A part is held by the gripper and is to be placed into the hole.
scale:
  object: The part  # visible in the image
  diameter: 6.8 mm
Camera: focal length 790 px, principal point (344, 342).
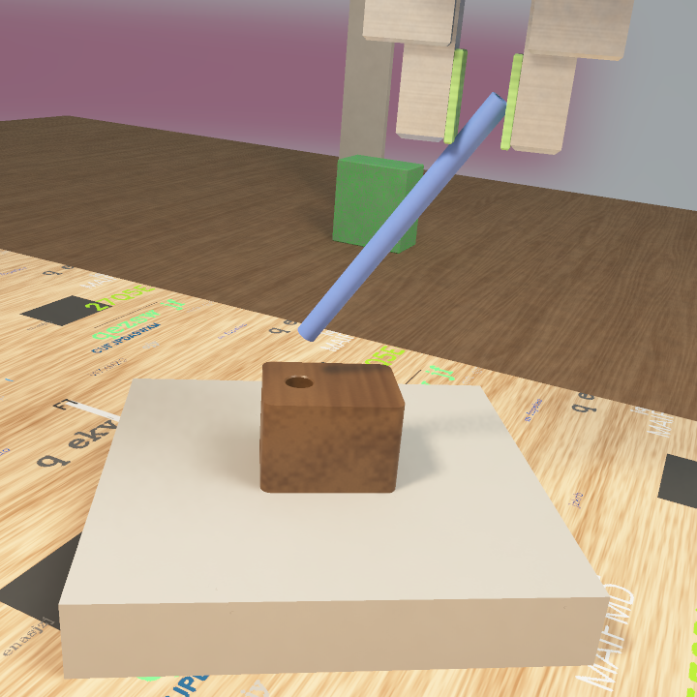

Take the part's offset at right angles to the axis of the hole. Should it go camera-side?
Yes.
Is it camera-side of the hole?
No.
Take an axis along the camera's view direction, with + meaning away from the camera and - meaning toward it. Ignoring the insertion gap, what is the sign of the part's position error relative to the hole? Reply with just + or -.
+
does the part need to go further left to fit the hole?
yes
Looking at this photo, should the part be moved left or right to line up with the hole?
It should be moved left.
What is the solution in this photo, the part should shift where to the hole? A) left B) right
A
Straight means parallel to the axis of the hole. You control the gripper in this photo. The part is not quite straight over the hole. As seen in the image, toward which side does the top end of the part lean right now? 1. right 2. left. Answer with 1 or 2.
1
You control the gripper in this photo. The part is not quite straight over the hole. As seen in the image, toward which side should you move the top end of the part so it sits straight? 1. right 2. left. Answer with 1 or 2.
2
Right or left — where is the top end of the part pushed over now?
It is pushed over to the right.
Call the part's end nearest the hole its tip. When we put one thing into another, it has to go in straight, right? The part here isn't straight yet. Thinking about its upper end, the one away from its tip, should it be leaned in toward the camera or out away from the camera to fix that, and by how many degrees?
Out away from the camera, 10 degrees.
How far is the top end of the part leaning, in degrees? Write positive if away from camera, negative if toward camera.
-10°
